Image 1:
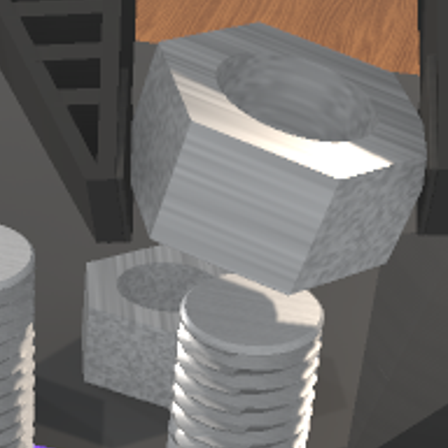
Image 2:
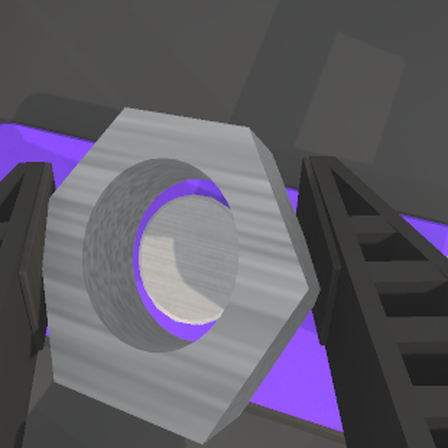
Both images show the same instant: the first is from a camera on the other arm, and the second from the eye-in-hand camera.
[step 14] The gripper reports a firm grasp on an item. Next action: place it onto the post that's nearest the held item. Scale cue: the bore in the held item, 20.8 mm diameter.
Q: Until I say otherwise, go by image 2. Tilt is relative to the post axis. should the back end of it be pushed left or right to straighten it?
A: right
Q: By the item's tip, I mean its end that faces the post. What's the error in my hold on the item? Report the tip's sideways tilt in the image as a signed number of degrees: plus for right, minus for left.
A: 14°
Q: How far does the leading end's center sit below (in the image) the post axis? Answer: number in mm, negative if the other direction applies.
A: 0.3
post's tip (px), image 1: [252, 308]
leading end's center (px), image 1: [251, 211]
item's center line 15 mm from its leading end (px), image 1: [291, 109]
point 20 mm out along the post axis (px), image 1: [268, 176]
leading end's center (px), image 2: [197, 254]
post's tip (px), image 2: [193, 256]
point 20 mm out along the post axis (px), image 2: [183, 251]
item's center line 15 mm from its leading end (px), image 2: [162, 248]
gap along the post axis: 14.7 mm
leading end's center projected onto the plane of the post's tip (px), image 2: [202, 257]
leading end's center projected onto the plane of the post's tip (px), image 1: [240, 306]
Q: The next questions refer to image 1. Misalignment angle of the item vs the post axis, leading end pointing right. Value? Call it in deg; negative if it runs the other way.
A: -14
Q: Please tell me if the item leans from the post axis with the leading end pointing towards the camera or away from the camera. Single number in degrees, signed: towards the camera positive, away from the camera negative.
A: -1
